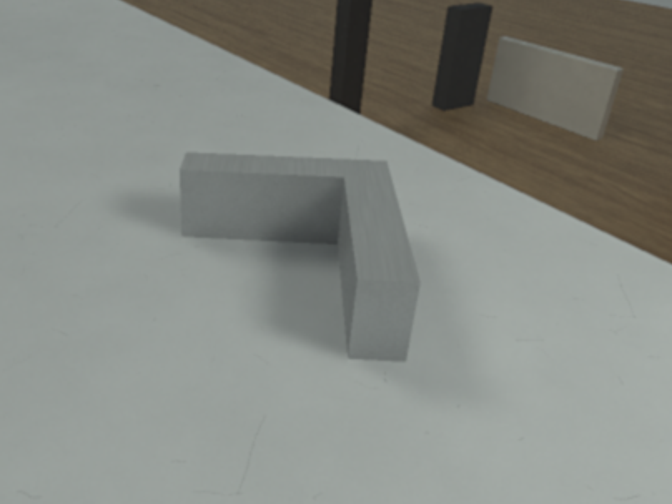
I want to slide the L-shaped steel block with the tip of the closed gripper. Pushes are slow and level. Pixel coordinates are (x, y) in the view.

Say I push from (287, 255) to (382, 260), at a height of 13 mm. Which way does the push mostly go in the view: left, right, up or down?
right

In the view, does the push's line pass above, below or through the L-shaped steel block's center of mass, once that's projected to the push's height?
Below it

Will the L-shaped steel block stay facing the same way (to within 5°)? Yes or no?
No
